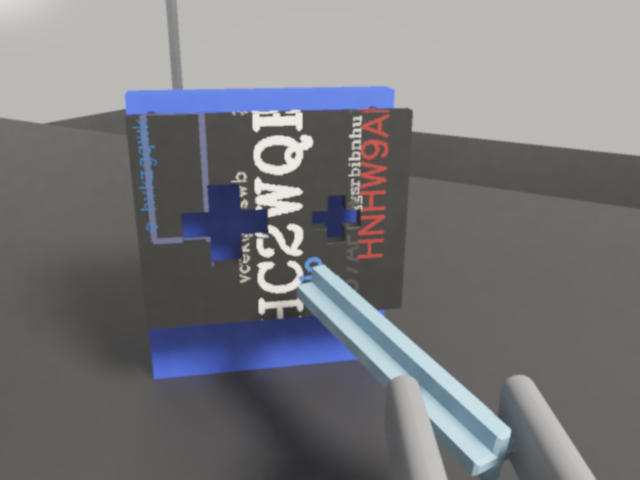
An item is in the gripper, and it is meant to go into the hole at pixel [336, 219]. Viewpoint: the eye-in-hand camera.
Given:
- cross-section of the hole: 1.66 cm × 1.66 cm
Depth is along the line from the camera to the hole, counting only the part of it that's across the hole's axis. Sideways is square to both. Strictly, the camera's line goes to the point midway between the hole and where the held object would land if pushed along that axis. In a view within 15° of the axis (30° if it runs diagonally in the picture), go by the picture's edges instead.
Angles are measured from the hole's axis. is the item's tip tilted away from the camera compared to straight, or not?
no
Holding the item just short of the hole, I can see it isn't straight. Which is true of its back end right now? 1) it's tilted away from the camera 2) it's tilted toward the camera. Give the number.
1
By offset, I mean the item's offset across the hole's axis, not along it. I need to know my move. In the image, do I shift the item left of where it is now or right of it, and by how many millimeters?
Right of it, 16.1 mm
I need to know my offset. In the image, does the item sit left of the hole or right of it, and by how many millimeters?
Left of it, 16.1 mm
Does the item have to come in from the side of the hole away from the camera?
Yes
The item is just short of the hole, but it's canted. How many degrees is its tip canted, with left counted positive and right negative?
+14°
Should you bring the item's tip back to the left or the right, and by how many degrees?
The right, 14°
